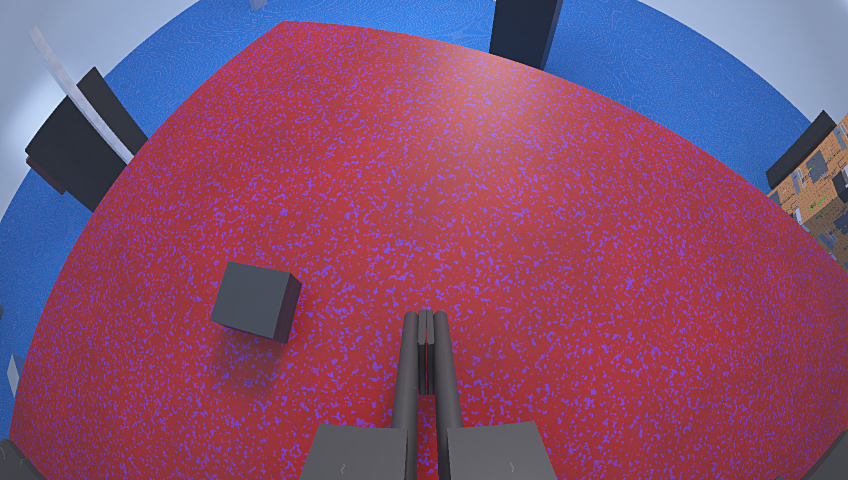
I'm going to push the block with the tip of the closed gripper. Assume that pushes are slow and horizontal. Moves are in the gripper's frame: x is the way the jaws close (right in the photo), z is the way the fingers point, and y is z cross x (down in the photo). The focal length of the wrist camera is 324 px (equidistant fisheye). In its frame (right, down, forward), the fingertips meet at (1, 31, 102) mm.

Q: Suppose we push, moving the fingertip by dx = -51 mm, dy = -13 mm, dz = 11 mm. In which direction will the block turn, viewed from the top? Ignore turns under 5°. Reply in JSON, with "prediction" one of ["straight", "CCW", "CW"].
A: {"prediction": "CCW"}

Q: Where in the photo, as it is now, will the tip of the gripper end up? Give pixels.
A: (284, 284)

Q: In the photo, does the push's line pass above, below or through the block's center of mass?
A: Above it

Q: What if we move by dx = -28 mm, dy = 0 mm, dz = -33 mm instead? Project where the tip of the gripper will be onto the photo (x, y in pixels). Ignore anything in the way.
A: (312, 395)

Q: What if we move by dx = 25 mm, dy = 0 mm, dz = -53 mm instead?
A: (554, 456)

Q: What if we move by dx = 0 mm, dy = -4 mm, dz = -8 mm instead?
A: (425, 334)
